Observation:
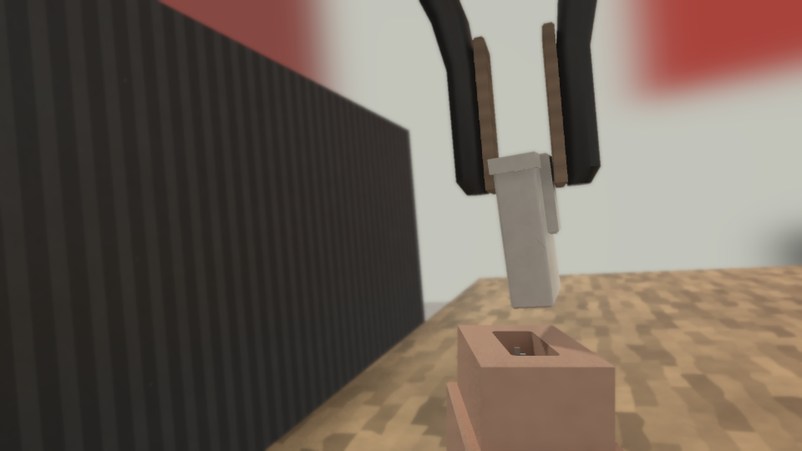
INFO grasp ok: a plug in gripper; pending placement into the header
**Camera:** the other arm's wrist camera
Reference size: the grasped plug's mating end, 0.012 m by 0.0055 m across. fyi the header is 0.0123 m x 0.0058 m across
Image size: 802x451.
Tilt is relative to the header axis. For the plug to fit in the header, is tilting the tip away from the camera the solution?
No

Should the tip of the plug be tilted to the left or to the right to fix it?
The tip should be tilted to the left.

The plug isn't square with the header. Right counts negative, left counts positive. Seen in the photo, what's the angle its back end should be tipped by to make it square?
-7.3°

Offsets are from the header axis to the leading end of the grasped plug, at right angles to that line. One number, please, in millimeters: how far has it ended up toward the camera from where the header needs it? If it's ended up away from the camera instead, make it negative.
-7 mm

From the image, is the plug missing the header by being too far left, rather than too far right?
No

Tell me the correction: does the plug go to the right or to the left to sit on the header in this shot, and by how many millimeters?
To the left, 2 millimeters

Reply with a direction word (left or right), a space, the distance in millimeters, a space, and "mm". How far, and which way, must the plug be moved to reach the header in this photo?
left 2 mm
